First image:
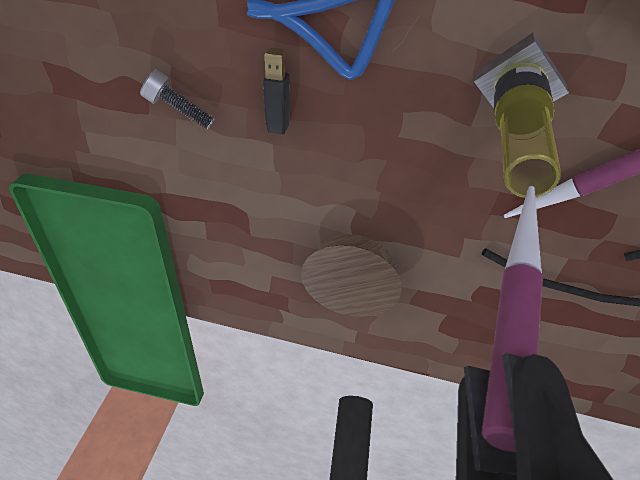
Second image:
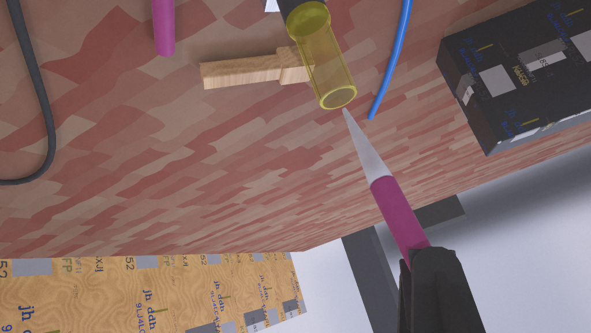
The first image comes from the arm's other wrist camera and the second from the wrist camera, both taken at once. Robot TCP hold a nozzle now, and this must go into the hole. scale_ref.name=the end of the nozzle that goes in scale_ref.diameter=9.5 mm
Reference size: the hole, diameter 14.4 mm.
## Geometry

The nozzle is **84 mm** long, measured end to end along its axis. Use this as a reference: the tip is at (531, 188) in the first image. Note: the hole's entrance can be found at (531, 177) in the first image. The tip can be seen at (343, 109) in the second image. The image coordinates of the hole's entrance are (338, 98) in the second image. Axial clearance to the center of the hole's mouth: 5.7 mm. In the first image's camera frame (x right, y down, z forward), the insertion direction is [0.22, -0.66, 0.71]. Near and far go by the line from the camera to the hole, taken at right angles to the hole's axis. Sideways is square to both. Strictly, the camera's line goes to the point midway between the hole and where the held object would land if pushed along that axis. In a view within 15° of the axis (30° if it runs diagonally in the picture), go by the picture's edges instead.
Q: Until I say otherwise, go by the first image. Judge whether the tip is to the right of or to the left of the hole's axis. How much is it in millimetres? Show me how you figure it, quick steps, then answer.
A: Tip at (531, 188), hole at (531, 177)
Gap along the axis ≈ 5.7 mm
Pushed straight in, it lands at (530, 177)
Its miss has a component of 1.9 px to the left
Scale that way ≈ 3.36 px/mm
Offset = 1.9 / 3.36 = 0.6 mm
Final answer: left, 0.6 mm
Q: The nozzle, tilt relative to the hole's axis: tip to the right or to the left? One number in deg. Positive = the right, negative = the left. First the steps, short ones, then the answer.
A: Tip at (531, 188)
50 mm back along its center line: (518, 315)
If it were straight, that would be at (545, 308)
The difference has a component of 27.9 px to the left
At about 4.31 px/mm, that's 27.9 / 4.31 = 6.5 mm
Its rear end leans asin(6.5 / 50) = 7° that way, so its tip points to the right
Final answer: 7
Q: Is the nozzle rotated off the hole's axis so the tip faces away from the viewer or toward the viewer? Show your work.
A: Tip at (531, 188)
50 mm back along its center line: (518, 315)
If it were straight, that would be at (545, 308)
The difference has a component of 6.5 px away from the viewer
At about 2.66 px/mm, that's 6.5 / 2.66 = 2.4 mm
Its rear end leans asin(2.4 / 50) = 3° that way, so its tip points toward the viewer
Final answer: toward
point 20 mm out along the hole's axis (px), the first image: (536, 216)
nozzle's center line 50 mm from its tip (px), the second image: (398, 214)
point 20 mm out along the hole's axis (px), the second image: (354, 139)
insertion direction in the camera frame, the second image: [-0.29, -0.89, 0.34]
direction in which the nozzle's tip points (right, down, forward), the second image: [-0.32, -0.83, 0.46]
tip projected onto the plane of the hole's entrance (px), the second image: (339, 97)
